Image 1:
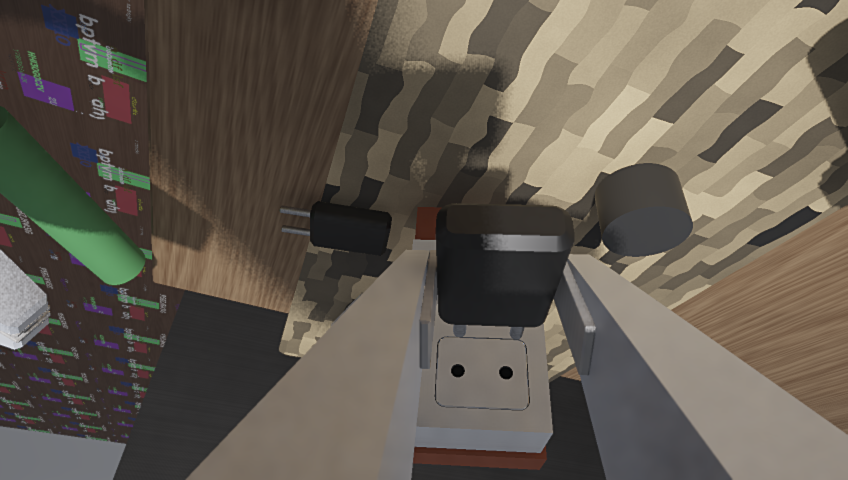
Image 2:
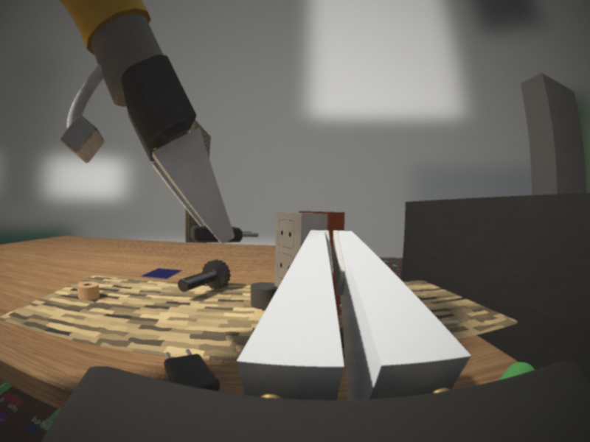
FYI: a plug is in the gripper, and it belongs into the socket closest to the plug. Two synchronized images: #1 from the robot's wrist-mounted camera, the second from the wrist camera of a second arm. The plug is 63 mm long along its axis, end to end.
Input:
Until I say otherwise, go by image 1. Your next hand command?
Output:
It's lined up and straight, so guide it straight in.
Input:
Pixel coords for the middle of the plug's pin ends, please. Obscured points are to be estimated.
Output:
[487, 333]
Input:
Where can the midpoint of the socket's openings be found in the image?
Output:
[481, 371]
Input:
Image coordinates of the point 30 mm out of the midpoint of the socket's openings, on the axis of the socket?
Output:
[486, 339]
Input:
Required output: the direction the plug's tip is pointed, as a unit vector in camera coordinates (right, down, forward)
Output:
[0.03, 0.57, 0.82]
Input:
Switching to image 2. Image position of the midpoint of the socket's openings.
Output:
[285, 233]
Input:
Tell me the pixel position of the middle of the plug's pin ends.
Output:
[254, 234]
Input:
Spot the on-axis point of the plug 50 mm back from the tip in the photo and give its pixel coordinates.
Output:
[205, 234]
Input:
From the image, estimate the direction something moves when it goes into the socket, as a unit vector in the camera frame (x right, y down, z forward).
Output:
[0.88, 0.00, 0.48]
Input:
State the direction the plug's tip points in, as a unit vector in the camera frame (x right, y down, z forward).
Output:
[0.88, 0.01, 0.47]
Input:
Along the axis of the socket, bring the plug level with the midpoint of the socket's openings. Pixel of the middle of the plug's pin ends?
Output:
[285, 233]
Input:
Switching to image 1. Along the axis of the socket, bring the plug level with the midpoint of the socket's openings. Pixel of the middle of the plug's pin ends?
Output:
[481, 371]
